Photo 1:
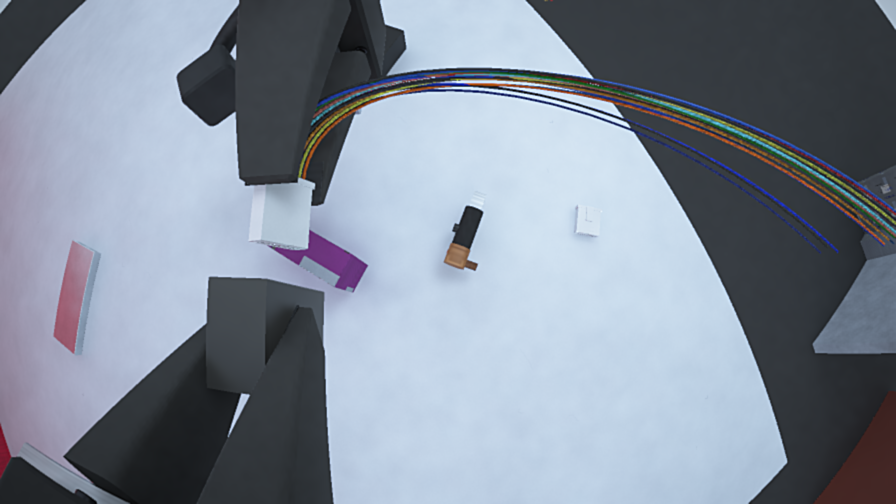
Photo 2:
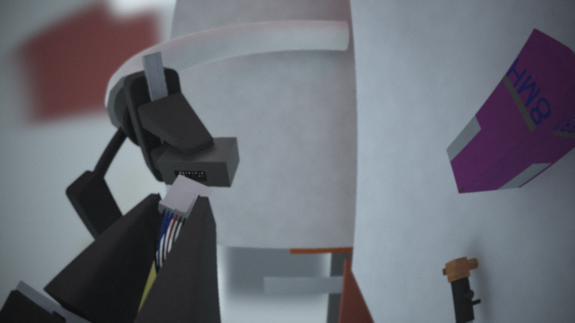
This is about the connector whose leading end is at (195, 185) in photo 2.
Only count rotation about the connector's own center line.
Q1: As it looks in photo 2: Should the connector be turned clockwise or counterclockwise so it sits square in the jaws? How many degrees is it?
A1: 26 deg counterclockwise
